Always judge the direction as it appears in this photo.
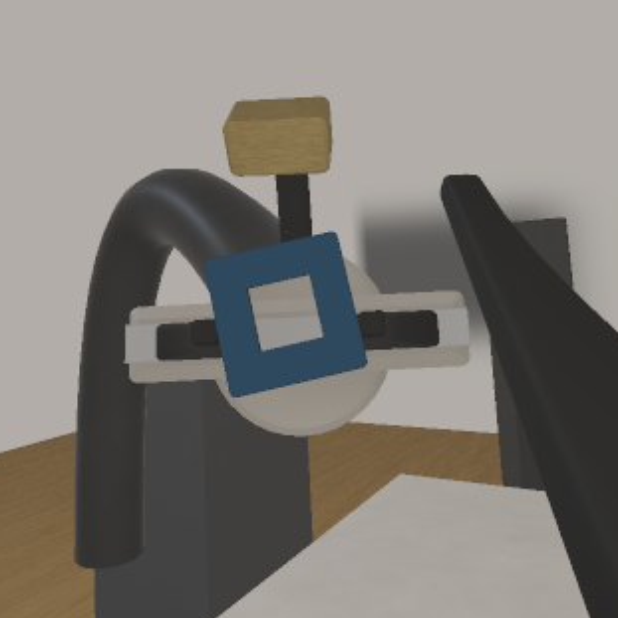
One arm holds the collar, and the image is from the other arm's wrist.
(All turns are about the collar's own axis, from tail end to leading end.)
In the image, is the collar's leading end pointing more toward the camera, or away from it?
toward
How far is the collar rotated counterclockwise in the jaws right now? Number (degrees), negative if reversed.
10
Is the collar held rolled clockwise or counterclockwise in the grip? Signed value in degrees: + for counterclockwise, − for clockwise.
10
